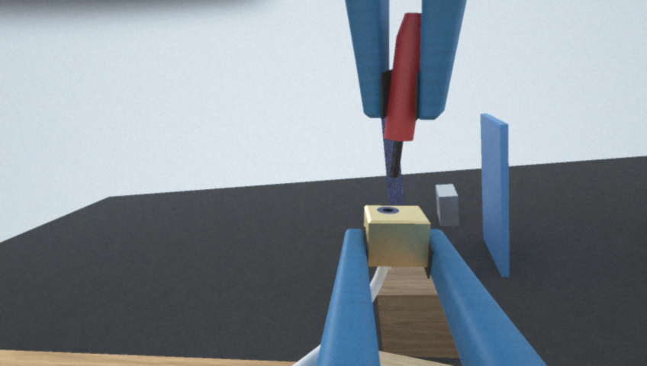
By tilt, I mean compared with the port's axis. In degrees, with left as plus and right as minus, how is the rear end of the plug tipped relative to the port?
-4.5°

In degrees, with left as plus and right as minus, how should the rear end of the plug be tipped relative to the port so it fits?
+4.5°

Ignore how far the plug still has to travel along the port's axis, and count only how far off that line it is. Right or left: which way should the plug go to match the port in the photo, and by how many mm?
Left, 1 mm

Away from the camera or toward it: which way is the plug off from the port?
away

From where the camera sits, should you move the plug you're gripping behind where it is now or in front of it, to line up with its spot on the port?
In front

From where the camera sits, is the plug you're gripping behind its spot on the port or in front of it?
Behind
